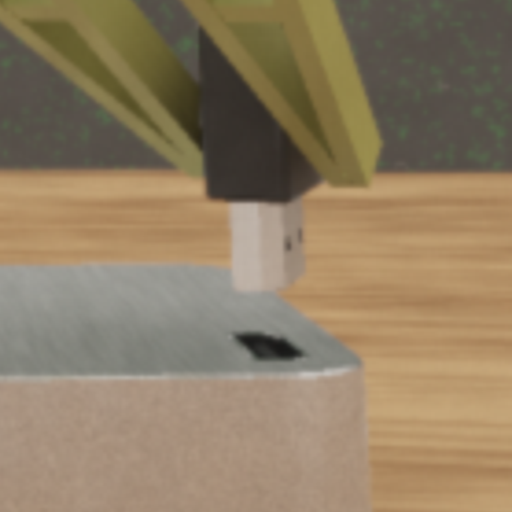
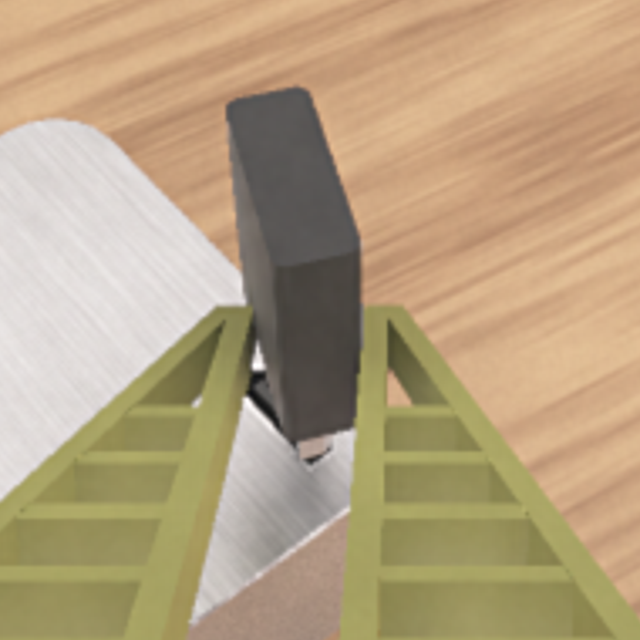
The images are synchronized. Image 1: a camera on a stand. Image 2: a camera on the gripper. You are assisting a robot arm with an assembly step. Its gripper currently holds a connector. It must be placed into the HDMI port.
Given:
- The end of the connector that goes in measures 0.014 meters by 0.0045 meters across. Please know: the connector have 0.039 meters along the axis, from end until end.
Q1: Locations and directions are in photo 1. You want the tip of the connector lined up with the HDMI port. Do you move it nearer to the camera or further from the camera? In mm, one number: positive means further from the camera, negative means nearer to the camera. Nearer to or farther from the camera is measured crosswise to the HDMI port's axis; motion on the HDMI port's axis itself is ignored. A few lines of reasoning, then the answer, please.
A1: Photo 1: tip at (272, 282), HDMI port at (269, 346)
Photo 2: tip at (304, 401), HDMI port at (287, 411)
Let g be the gap along the axis, d the offset away from photo 1's camera, and s the offset to the right in photo 1
s ≈ 0.6 mm
In photo 1 it looks 6.1 mm out along the axis: 0.98 g + 0.18 d = 6.1
In photo 2 it looks 0.9 mm out along the axis: 0.53 g + 0.79 d + 0.32 s = 0.9
Solving: g = 6.9 mm, d = -3.7 mm
So: 3.7
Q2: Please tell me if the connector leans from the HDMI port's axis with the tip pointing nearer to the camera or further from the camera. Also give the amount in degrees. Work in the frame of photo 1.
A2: 1 deg further
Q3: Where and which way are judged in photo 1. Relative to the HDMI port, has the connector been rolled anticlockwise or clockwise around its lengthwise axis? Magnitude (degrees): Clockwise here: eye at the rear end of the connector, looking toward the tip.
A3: 24 deg clockwise
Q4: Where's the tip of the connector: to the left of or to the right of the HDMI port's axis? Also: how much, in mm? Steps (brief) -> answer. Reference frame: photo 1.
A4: Tip at (272, 282), HDMI port at (269, 346)
Gap along the axis ≈ 6.9 mm
Pushed straight in, it lands at (275, 353)
Its miss has a component of 6.2 px to the right
Scale that way ≈ 10.4 px/mm
Offset = 6.2 / 10.4 = 0.6 mm
So: 0.6 mm right
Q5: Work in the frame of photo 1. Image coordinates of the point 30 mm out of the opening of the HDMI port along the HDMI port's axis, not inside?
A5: (256, 45)
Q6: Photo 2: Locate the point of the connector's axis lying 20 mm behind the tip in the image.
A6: (298, 295)
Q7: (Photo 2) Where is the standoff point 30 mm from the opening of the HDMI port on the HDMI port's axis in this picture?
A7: (273, 251)
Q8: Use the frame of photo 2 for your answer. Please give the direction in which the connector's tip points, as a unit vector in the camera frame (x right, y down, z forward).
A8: [-0.01, 0.63, 0.78]
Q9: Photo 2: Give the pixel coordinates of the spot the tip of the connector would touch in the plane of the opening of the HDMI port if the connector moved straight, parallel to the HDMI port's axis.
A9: (307, 434)
